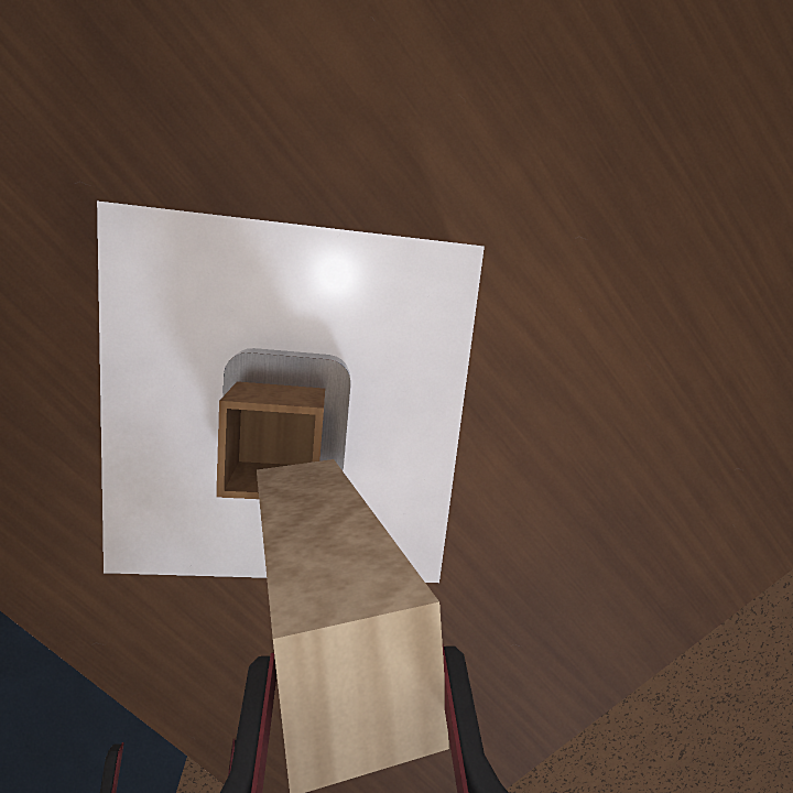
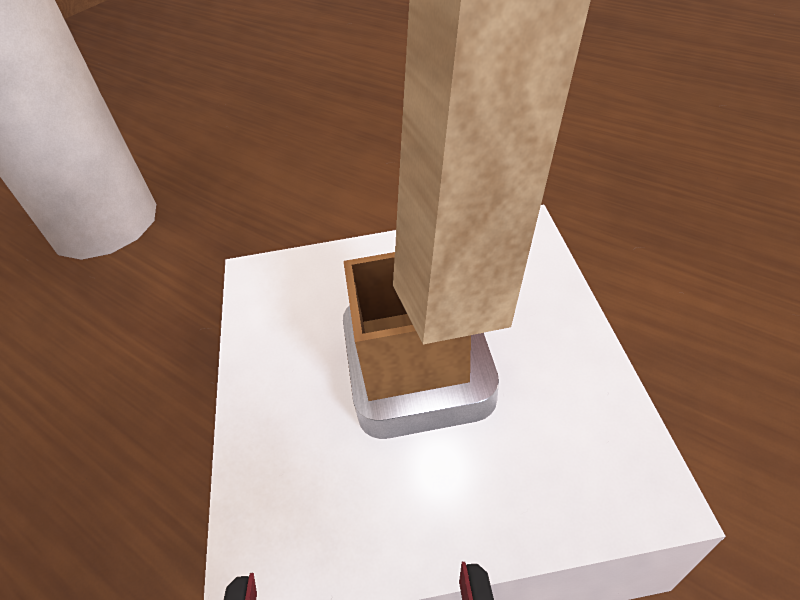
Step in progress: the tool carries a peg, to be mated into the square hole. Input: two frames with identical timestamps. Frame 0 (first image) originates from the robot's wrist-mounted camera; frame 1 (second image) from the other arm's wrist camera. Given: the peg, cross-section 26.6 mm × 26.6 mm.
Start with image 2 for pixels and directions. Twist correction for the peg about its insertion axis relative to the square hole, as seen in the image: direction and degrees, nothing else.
clockwise 8.9°
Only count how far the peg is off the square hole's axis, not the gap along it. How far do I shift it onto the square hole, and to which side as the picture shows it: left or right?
13.8 mm to the left
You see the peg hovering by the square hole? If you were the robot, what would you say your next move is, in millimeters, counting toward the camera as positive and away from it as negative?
-13.3 mm
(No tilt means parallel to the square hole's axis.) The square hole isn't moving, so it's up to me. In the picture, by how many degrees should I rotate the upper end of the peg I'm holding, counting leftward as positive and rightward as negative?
7.8°
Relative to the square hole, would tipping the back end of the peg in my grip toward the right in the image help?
No
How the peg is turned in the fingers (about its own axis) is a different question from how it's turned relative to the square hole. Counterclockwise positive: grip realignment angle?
-3.9°
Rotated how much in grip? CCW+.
+3.9°
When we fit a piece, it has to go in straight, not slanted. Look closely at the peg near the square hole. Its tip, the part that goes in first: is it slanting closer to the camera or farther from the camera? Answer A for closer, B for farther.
A
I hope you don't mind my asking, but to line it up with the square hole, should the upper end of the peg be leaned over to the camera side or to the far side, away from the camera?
Camera side
